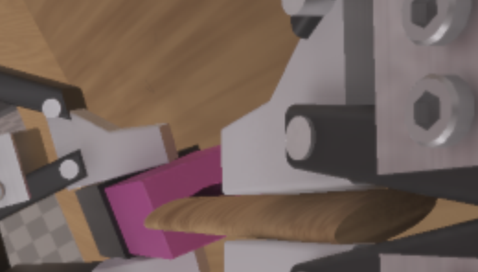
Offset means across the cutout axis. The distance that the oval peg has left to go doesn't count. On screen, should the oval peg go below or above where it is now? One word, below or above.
above
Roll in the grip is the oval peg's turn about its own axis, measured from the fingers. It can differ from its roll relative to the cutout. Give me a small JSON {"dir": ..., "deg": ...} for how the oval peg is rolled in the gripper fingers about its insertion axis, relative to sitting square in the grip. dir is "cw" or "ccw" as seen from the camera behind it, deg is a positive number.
{"dir": "ccw", "deg": 21}
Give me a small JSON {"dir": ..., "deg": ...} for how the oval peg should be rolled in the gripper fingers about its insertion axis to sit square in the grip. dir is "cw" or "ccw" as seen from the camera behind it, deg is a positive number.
{"dir": "cw", "deg": 21}
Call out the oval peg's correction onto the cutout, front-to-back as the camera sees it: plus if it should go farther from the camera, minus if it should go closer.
+10.7 mm
